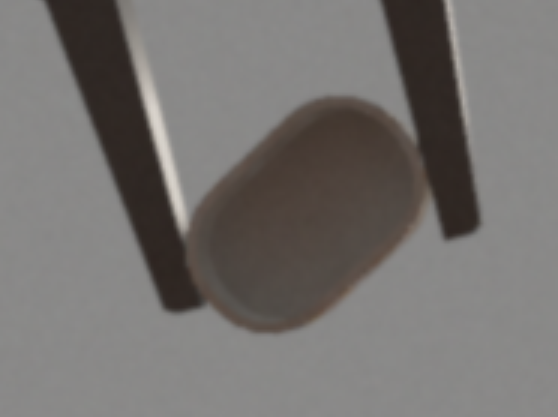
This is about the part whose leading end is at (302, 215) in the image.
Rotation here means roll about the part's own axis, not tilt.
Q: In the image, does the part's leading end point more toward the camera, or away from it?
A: toward

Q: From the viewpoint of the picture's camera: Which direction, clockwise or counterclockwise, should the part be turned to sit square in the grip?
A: clockwise

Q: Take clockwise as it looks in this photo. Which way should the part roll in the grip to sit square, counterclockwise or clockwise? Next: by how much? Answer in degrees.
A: clockwise, 27°
